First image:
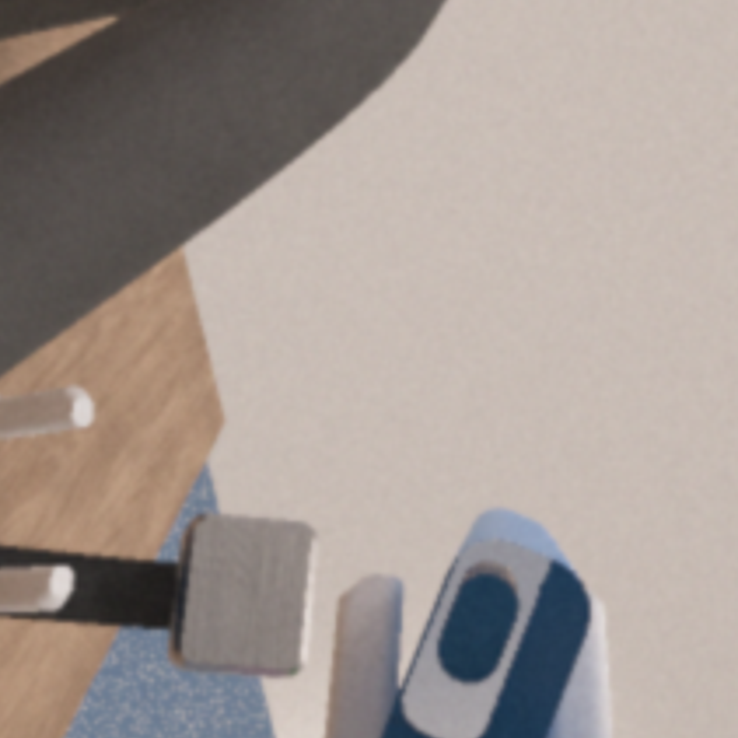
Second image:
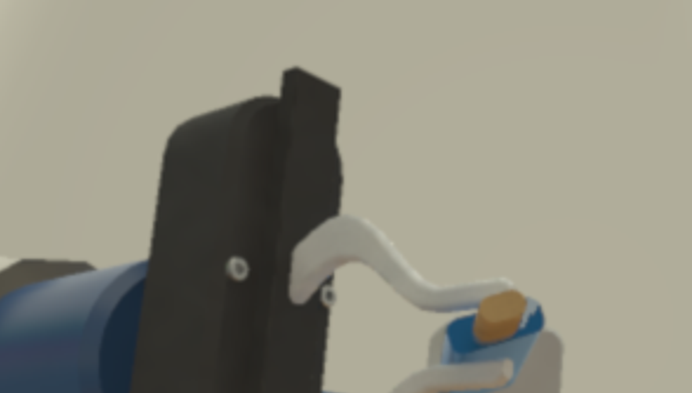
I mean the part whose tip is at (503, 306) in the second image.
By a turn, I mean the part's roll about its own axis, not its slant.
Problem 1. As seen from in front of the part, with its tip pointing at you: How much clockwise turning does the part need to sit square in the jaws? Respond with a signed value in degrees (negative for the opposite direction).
21.6
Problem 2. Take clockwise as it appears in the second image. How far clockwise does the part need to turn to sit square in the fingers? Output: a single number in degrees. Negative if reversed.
21.6
